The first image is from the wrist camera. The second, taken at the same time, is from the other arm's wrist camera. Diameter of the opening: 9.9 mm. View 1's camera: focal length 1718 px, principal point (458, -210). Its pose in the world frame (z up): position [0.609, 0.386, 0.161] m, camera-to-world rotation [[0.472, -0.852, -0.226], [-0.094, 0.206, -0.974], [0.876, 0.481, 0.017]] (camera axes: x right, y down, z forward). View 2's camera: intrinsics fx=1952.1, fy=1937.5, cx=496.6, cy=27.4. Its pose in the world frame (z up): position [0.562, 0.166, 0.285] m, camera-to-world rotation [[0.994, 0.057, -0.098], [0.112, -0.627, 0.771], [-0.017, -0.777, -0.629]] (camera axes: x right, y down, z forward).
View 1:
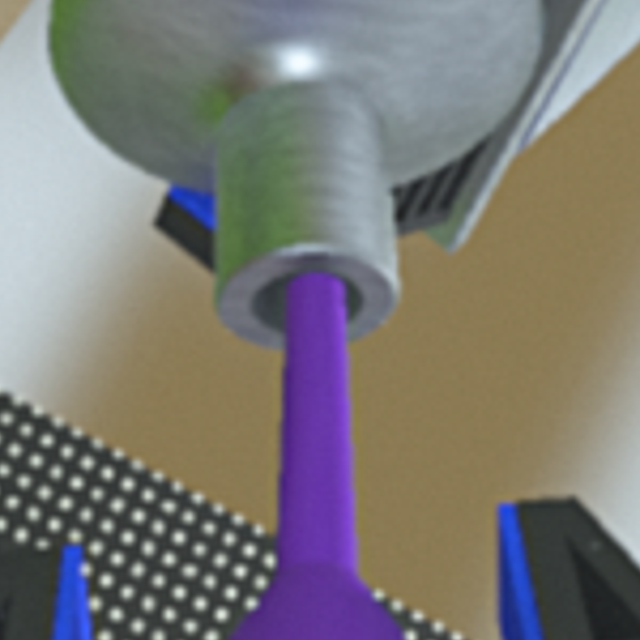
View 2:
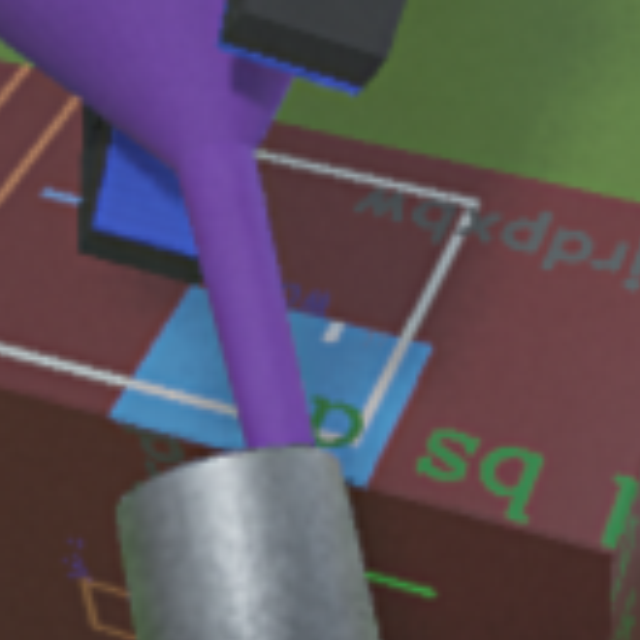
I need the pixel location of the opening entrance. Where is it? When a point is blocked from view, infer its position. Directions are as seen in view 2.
(228, 484)
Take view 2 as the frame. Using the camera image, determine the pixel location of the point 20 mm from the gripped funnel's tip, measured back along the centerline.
(226, 212)
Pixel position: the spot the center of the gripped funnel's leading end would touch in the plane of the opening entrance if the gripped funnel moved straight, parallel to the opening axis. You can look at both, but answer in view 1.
(314, 274)
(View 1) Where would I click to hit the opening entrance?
(307, 303)
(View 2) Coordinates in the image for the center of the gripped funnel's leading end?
(282, 456)
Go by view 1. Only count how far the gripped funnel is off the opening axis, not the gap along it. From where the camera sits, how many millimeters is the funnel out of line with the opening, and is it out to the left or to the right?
1 mm, to the right
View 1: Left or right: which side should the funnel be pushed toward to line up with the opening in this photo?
left
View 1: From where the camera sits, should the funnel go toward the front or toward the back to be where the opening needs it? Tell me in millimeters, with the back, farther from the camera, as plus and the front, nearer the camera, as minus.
+4 mm
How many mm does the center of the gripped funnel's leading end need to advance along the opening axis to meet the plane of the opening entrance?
1 mm
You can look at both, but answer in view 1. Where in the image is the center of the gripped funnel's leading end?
(314, 289)
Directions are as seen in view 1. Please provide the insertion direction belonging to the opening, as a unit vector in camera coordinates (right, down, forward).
[-0.09, -0.65, 0.75]
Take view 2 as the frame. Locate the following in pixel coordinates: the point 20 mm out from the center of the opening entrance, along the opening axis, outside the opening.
(179, 231)
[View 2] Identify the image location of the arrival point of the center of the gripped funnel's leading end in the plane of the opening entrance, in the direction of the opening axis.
(286, 475)
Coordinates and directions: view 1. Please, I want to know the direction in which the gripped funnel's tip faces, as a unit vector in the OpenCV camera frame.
[-0.07, -0.66, 0.75]
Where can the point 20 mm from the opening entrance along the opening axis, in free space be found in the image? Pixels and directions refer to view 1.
(314, 527)
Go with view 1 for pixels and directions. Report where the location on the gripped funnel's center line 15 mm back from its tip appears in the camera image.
(315, 457)
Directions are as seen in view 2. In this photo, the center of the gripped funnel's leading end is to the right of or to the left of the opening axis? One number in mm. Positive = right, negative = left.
4
